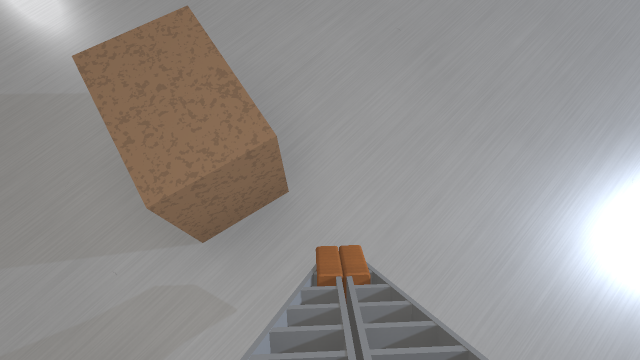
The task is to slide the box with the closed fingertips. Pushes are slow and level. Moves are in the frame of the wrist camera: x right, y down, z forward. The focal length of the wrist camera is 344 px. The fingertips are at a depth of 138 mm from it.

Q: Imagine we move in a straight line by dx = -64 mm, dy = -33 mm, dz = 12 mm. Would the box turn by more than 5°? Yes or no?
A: Yes

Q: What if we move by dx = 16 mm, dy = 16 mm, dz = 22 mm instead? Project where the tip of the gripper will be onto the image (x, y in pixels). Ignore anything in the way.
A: (371, 288)

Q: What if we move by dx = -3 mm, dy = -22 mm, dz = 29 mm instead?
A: (328, 205)
